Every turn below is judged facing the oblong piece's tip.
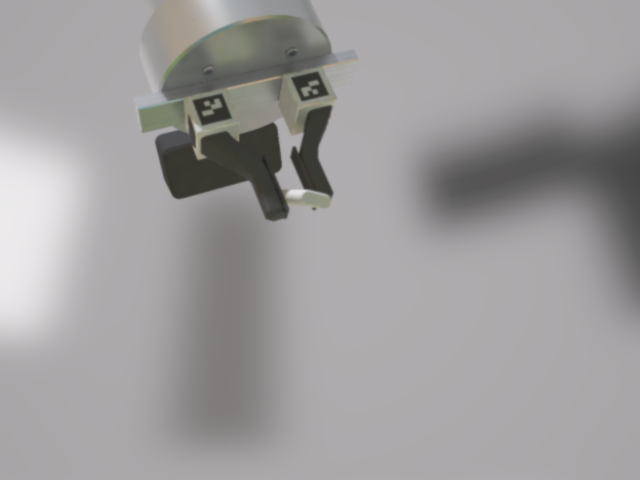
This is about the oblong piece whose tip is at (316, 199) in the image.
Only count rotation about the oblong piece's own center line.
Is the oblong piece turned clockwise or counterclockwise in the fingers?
Clockwise
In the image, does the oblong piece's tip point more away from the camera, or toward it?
Toward
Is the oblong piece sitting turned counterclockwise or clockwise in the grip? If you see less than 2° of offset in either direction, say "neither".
Clockwise
